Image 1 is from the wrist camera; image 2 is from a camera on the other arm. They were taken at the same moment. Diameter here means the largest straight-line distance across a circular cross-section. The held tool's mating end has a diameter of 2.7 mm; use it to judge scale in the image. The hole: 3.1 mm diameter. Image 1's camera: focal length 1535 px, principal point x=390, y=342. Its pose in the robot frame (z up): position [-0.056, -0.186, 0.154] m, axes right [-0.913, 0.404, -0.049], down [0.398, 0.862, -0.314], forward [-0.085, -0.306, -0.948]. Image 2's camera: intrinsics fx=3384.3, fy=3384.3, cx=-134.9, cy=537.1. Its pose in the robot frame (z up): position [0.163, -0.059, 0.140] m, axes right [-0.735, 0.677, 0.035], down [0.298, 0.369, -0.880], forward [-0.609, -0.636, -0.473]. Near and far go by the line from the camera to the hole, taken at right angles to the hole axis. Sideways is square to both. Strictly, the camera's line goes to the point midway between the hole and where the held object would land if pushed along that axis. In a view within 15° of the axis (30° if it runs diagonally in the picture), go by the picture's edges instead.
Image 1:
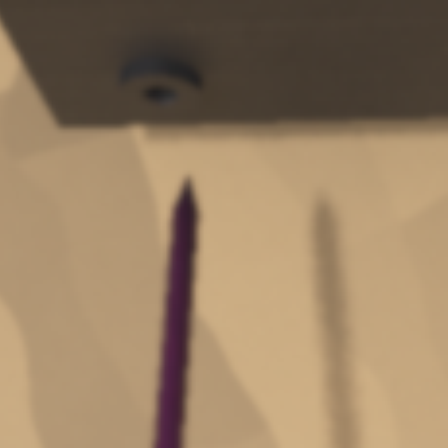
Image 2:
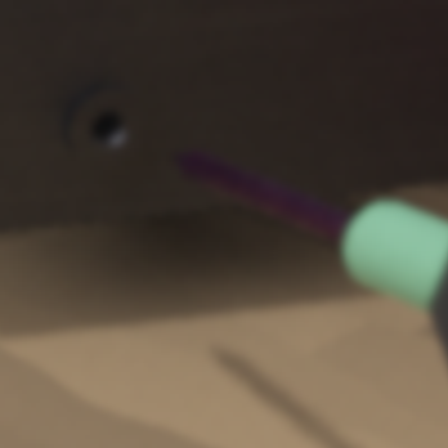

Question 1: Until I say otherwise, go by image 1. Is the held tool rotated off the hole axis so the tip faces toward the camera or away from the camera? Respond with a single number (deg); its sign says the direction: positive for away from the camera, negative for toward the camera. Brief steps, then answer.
If it were straight, the held tool would be seen about 66° from end-on
It's seen about 55° from end-on
Its back end leans 66 - 55 = 11° toward the camera, so its tip points away from the camera
Answer: 11
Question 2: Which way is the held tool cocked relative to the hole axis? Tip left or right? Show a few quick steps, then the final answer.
Tip at x=188, y=176
20 mm back along its center line: x=174, y=365
If it were straight, that would be at x=180, y=382
The difference has a component of 6.6 px left
At about 11.5 px/mm, that's 6.6 / 11.5 = 0.6 mm
Its back end leans asin(0.6 / 20) = 2° that way, so its tip points right
Answer: right
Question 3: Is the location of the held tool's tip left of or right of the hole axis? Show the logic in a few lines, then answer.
Tip at x=188, y=176, hole at x=160, y=95
Gap along the axis ≈ 8.5 mm
Pushed straight in, it lands at x=191, y=93
Its miss has a component of 31.6 px right
Scale that way ≈ 10.65 px/mm
Offset = 31.6 / 10.65 = 3.0 mm
Answer: right
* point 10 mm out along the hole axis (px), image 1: x=155, y=192
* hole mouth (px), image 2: x=108, y=128
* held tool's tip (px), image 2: x=175, y=157
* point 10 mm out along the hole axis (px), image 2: x=150, y=167
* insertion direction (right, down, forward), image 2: [-0.33, -0.46, 0.83]
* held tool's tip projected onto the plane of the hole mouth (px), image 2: x=138, y=124
